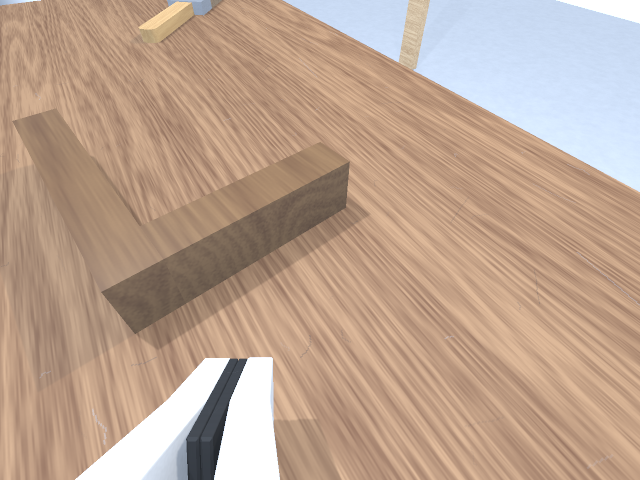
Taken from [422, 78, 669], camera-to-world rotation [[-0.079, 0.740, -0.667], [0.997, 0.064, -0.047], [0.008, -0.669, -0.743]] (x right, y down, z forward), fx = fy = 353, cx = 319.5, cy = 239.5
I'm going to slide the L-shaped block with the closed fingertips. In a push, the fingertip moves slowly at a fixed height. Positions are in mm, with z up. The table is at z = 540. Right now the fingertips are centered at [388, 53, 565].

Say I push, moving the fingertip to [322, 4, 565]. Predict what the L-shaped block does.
It slides along with almost no turn.

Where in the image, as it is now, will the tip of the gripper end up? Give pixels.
[160, 219]

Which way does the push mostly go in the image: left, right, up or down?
up

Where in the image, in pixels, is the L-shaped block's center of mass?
[154, 206]

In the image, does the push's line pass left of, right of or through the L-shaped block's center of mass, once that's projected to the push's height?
Through it

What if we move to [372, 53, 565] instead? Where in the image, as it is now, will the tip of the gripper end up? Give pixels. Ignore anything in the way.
[251, 339]
